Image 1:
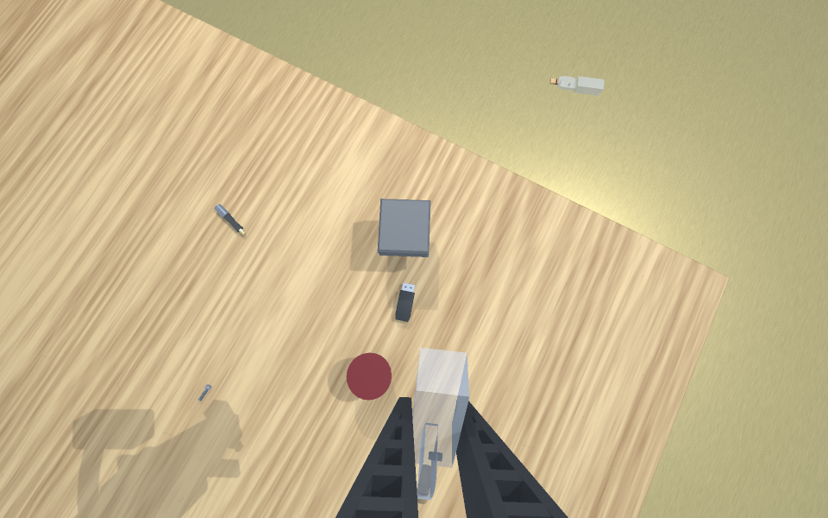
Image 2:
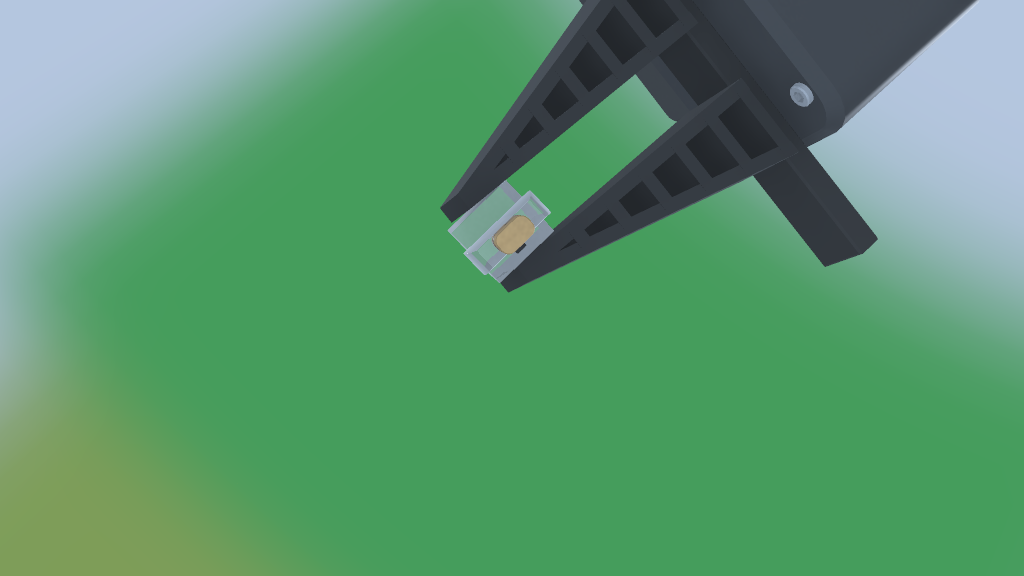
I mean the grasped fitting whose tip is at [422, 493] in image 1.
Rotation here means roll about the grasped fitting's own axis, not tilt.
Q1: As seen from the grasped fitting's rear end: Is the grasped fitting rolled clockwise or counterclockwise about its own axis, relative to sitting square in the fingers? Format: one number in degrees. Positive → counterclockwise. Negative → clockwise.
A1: -5
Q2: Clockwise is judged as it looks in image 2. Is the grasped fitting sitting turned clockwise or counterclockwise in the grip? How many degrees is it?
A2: Counterclockwise, 5°
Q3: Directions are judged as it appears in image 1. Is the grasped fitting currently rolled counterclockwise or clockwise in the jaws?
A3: Clockwise
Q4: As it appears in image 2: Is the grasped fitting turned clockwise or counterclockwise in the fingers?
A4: Counterclockwise
